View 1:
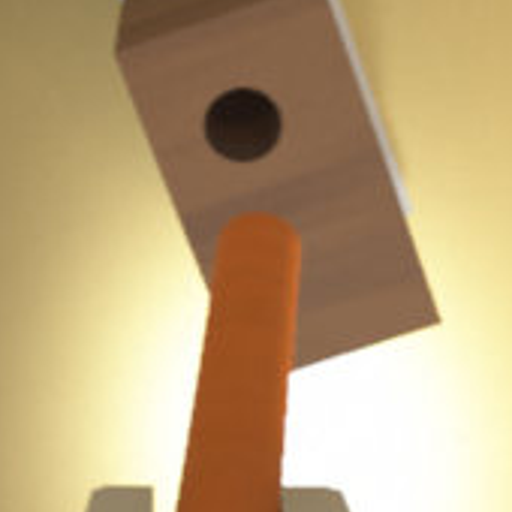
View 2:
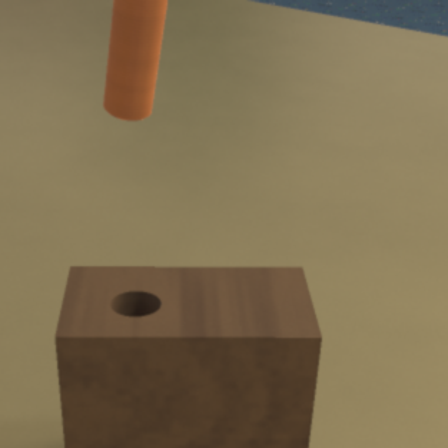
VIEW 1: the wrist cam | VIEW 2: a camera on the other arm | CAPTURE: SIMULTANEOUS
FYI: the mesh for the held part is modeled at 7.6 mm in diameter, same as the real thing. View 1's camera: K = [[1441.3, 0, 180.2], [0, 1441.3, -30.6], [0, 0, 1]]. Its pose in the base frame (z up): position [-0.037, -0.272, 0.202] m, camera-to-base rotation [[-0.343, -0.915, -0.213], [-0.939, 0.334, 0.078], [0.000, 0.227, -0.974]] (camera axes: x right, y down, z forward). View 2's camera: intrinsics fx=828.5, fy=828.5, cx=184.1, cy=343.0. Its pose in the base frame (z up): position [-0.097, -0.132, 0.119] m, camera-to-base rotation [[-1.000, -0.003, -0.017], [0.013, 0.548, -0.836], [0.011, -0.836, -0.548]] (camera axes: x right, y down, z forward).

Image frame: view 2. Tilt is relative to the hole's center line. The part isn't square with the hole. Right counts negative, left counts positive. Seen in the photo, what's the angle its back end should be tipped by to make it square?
8°

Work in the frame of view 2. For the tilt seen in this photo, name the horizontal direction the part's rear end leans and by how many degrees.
Right, 8°

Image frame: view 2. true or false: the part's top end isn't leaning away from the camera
true

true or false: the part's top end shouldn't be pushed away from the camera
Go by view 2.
false
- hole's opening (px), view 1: (243, 125)
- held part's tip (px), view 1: (259, 244)
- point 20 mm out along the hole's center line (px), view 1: (251, 190)
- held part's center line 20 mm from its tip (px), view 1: (241, 392)
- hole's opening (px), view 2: (135, 303)
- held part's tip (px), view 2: (127, 109)
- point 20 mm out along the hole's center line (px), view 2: (133, 199)
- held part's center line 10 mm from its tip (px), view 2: (134, 48)
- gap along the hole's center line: 35 mm
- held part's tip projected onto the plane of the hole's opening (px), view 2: (132, 303)
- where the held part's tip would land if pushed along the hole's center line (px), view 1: (243, 119)

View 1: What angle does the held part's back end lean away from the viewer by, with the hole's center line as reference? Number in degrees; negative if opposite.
10

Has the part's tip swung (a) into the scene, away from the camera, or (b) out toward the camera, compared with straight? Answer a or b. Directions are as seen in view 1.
b
